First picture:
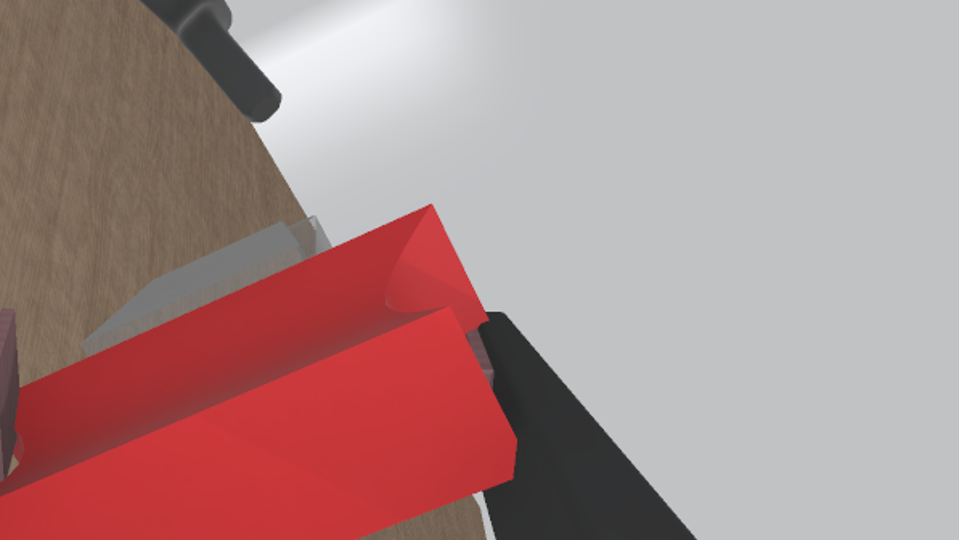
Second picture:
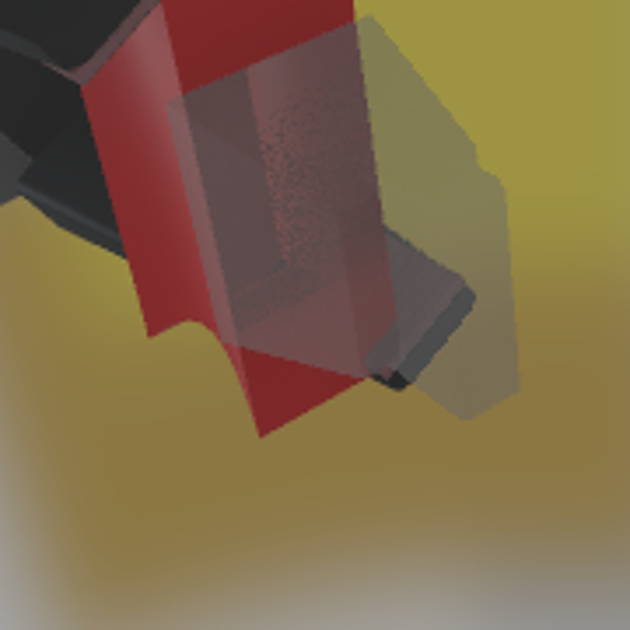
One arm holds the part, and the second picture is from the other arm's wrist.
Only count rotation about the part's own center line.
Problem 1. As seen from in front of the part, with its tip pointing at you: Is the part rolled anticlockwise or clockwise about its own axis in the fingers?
clockwise
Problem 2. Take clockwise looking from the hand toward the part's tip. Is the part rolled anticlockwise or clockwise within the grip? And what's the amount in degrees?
anticlockwise, 27.9 degrees
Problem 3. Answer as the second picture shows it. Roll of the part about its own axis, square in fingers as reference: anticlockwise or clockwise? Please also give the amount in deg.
clockwise, 27.9 degrees
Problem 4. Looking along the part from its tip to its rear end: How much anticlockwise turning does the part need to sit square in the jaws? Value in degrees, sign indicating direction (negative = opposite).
27.9
